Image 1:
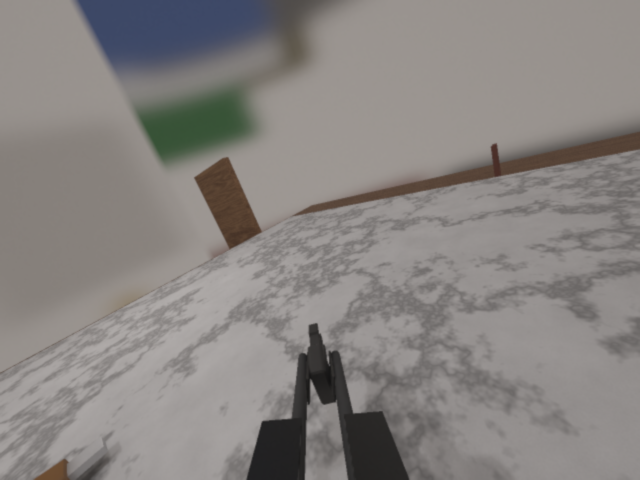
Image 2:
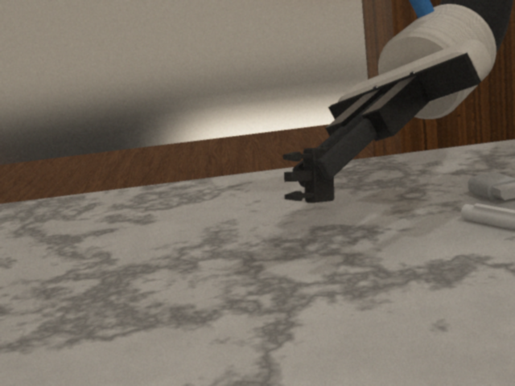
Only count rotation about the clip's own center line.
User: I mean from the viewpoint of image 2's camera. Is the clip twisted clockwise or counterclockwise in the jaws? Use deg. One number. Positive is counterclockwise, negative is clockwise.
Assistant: -11
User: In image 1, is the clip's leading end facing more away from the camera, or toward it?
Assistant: Away
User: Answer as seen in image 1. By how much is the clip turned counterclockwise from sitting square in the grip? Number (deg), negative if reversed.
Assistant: 11
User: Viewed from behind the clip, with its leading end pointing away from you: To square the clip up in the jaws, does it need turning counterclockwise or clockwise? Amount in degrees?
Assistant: 11° clockwise
